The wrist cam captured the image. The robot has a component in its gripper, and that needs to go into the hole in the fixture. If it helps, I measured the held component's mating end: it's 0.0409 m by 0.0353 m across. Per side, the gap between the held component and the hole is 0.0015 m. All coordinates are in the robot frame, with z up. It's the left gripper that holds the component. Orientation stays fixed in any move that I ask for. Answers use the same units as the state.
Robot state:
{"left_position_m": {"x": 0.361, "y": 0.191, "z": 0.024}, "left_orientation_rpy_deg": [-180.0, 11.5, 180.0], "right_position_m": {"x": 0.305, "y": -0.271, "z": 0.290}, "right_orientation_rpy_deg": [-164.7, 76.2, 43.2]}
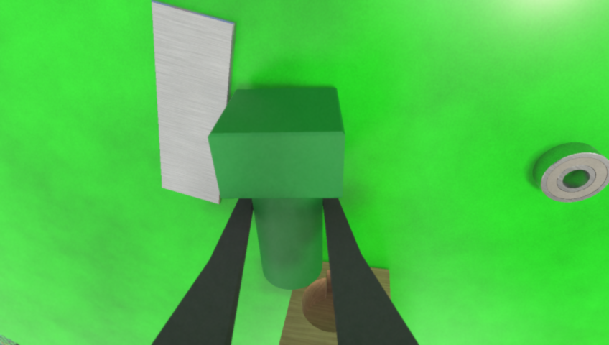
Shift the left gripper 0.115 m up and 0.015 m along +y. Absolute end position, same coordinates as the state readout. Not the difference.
{"x": 0.361, "y": 0.206, "z": 0.139}
